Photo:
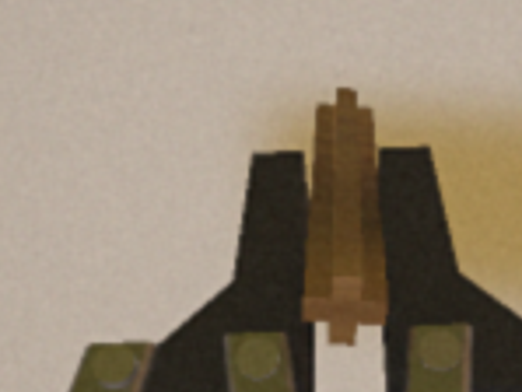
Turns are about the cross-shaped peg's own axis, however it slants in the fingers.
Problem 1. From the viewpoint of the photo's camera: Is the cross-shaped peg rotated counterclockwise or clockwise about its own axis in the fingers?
Clockwise
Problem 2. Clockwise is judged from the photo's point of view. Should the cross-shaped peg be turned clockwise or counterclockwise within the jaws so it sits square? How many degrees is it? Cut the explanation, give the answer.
Counterclockwise, 7 degrees
